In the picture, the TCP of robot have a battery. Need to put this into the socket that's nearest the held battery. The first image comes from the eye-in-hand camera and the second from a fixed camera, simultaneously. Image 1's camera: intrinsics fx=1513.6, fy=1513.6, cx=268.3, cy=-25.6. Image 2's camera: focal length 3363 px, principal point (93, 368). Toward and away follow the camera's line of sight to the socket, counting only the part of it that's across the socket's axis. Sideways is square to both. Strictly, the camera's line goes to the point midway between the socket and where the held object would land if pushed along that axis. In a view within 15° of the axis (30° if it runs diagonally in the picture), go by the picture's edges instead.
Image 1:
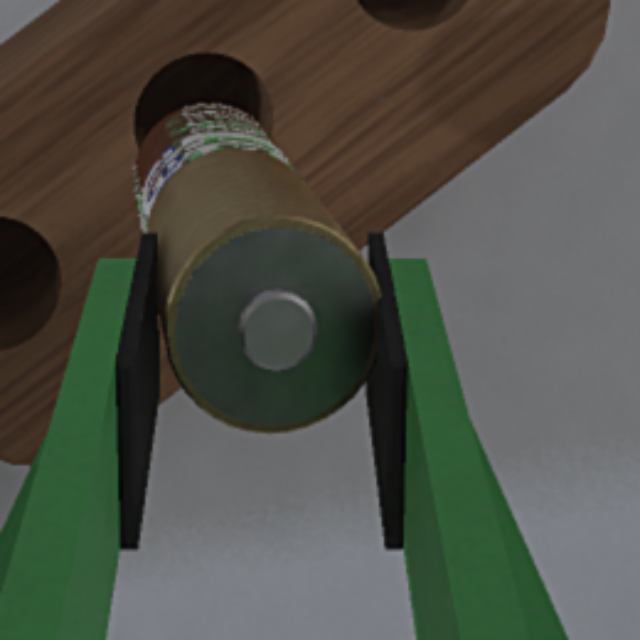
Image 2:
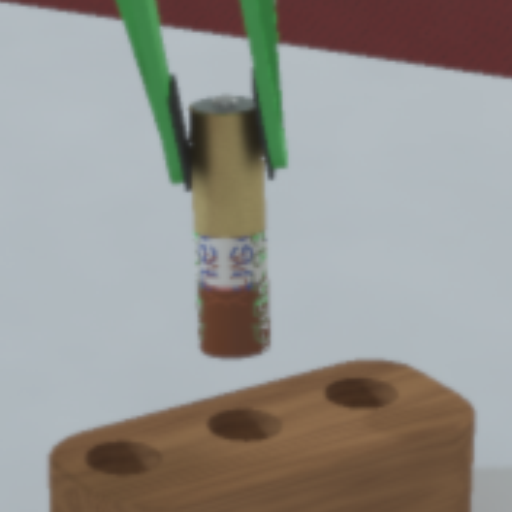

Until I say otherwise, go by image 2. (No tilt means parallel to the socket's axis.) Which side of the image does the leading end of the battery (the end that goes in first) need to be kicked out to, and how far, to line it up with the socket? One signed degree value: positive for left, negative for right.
3°
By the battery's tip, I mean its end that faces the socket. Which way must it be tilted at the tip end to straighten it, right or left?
left
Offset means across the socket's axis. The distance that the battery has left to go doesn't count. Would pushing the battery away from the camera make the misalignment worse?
No
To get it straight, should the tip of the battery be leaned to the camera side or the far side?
Lean it 5° to the far side.
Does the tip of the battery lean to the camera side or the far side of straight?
It leans to the camera side, by 5°.
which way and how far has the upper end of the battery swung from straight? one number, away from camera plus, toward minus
+5°
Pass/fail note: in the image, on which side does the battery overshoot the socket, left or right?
Left
